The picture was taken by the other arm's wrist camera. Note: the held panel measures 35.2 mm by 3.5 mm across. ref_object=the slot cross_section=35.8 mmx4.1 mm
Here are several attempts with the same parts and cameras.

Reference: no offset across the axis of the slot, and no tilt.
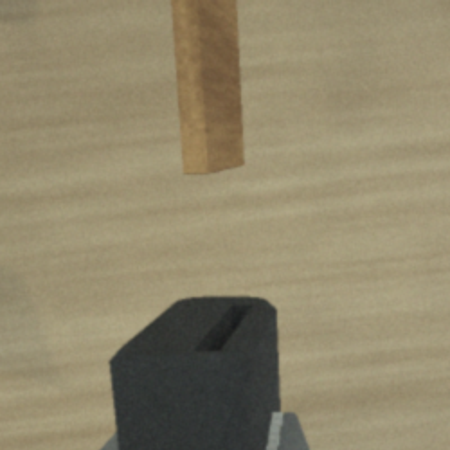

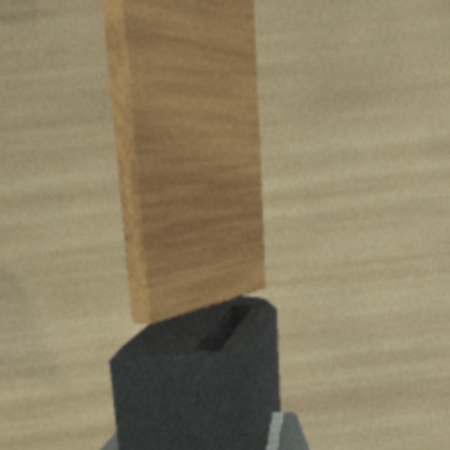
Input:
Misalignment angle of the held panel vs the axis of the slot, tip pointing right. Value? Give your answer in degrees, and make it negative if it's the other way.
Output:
0

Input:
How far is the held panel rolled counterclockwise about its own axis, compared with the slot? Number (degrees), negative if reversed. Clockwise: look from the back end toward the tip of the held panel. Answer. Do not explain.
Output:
-22

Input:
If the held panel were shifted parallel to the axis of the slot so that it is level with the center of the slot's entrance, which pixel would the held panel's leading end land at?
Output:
(207, 323)

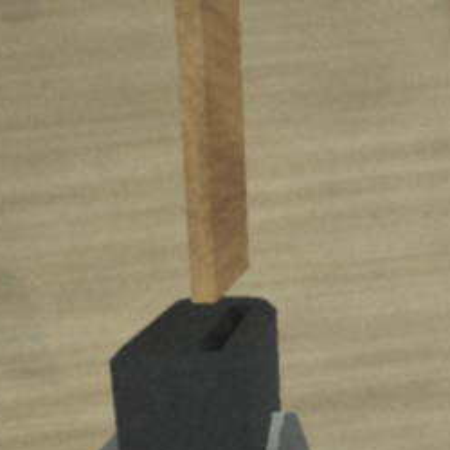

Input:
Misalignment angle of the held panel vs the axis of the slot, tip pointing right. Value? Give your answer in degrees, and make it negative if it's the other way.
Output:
-1

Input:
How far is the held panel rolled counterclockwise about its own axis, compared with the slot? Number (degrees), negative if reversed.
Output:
0

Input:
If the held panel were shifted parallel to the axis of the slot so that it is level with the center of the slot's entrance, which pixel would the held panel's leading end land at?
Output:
(226, 325)

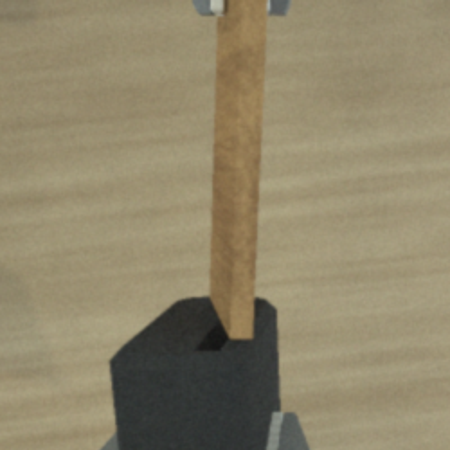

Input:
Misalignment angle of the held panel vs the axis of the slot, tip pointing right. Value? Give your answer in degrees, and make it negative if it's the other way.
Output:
-5

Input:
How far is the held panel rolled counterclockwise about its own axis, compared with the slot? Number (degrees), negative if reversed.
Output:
15

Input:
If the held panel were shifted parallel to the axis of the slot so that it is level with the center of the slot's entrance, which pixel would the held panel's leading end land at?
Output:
(228, 321)

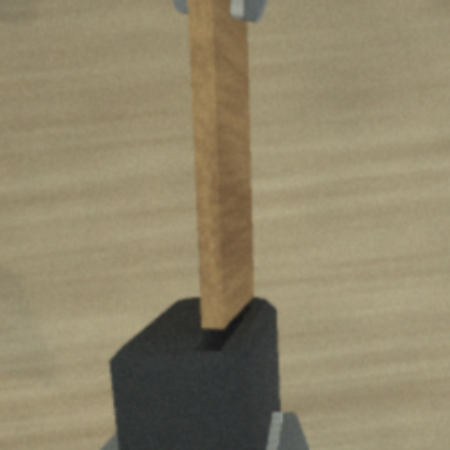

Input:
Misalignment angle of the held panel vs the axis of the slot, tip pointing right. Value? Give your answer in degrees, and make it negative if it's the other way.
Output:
-1

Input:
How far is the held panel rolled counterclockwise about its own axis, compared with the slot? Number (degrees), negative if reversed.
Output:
0

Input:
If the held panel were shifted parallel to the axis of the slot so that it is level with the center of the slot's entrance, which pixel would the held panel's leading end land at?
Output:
(231, 316)

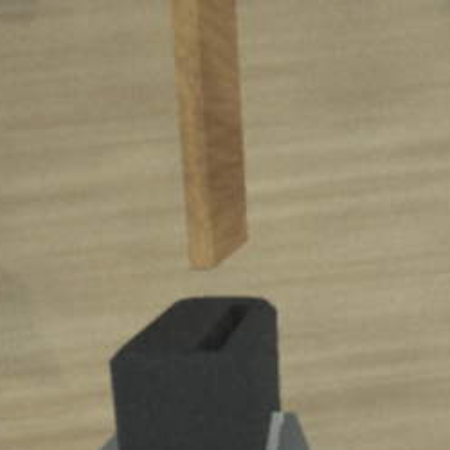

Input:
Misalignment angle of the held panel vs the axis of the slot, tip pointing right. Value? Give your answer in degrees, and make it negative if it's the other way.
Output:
0

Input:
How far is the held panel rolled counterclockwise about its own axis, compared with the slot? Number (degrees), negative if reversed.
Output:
0

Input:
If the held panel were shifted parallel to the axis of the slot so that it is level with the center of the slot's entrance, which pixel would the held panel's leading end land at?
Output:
(226, 325)
